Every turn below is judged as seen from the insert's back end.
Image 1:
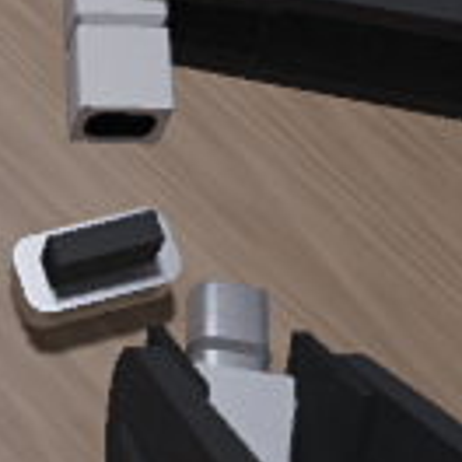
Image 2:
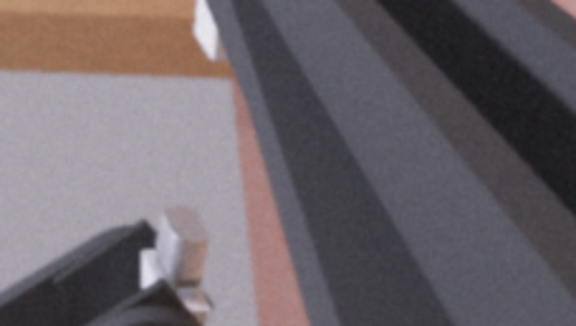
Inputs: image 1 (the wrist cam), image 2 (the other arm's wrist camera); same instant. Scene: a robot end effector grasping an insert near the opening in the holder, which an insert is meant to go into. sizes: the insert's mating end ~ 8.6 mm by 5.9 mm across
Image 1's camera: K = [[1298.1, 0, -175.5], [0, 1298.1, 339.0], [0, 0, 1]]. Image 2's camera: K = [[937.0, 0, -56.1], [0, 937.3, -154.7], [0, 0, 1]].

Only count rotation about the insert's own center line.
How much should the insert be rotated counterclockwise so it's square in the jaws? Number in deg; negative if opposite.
5.9
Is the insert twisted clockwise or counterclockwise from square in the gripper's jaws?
clockwise
